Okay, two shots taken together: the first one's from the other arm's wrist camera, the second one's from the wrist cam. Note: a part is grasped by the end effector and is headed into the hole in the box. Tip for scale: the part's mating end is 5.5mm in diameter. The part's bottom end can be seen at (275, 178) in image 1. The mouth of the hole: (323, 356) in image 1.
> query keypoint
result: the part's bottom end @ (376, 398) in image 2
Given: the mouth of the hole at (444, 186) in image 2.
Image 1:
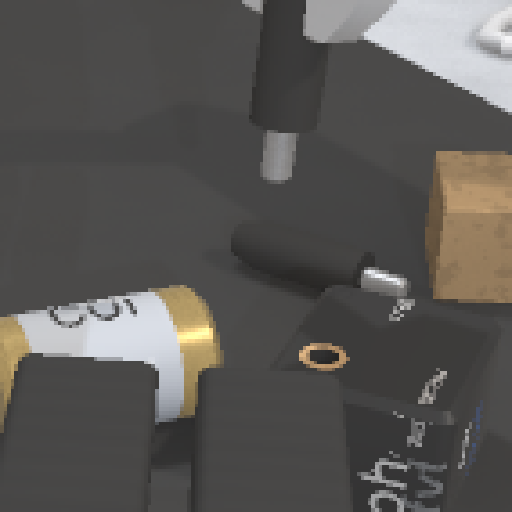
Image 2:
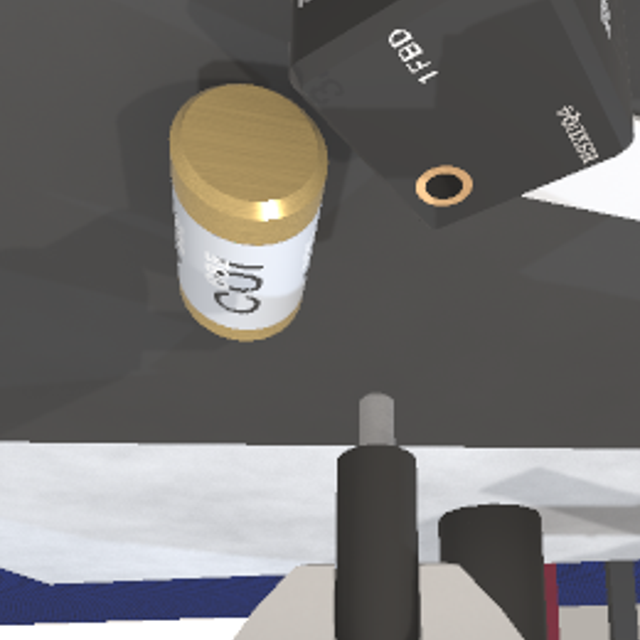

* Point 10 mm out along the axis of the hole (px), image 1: (327, 311)
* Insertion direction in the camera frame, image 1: [0.01, 0.82, 0.57]
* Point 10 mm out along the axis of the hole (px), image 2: (445, 241)
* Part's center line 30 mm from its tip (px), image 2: (377, 580)
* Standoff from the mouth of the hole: 34.1 mm
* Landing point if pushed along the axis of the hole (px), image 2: (375, 210)
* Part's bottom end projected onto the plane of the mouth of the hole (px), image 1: (264, 339)
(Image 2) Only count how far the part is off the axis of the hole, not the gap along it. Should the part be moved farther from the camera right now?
No
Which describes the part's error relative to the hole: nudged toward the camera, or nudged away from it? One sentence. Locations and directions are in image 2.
It's nudged away from the camera.
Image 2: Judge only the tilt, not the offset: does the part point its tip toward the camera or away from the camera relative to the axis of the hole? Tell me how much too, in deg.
Away, 5°
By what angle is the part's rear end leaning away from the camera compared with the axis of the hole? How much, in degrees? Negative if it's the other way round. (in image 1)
+3
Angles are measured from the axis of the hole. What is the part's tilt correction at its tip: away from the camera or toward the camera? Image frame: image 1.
The tip needs 3° away from the camera.
